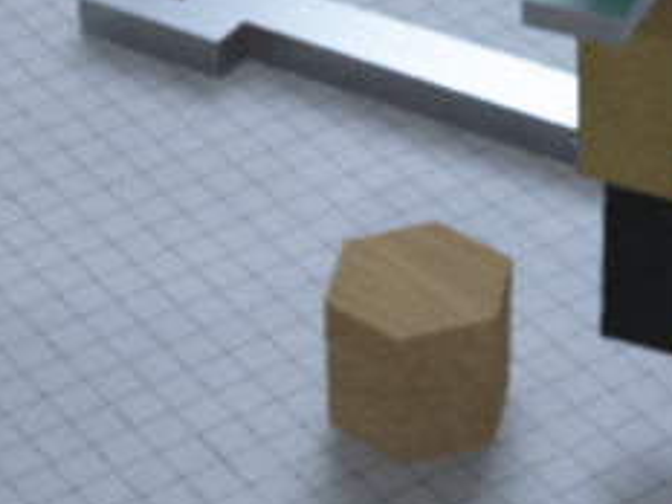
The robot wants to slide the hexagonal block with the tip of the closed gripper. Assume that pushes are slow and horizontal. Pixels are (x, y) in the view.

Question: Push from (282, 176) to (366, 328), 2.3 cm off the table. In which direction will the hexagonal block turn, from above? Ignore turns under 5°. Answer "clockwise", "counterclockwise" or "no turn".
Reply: counterclockwise
